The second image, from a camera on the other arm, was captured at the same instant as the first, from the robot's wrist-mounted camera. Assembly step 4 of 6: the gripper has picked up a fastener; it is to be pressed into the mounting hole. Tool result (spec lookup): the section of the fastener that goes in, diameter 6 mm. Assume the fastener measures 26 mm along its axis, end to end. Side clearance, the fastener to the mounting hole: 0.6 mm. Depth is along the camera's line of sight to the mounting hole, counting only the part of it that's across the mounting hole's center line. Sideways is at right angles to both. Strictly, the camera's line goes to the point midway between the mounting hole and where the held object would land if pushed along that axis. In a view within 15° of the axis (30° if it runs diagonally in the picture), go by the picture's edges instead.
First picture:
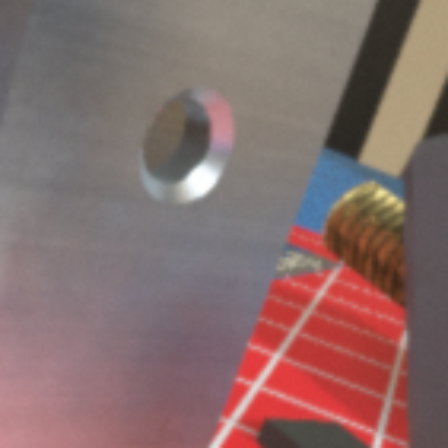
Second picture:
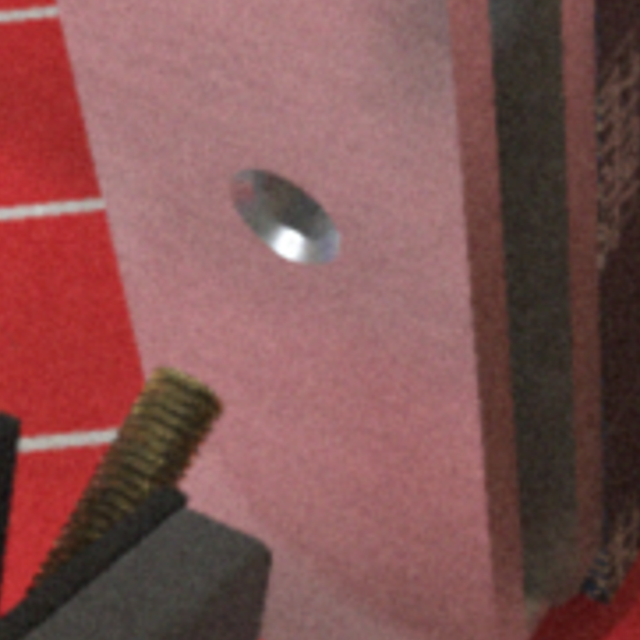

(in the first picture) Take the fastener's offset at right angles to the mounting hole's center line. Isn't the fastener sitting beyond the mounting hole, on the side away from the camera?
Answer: Yes
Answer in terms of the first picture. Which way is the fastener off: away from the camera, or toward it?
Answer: away
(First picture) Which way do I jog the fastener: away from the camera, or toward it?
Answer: toward
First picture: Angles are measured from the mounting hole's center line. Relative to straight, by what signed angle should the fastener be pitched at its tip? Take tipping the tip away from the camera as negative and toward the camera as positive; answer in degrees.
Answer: -5°
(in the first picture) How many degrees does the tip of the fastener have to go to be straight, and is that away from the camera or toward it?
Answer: 5°, away from the camera
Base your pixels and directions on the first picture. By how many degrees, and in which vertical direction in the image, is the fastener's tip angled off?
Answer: 9° up
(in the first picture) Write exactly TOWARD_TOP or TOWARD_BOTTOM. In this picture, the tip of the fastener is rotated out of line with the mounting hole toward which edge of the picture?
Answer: TOWARD_TOP
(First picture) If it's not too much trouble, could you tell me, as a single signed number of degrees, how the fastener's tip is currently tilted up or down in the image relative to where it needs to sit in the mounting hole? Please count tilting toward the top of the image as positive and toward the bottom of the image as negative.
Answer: +9°
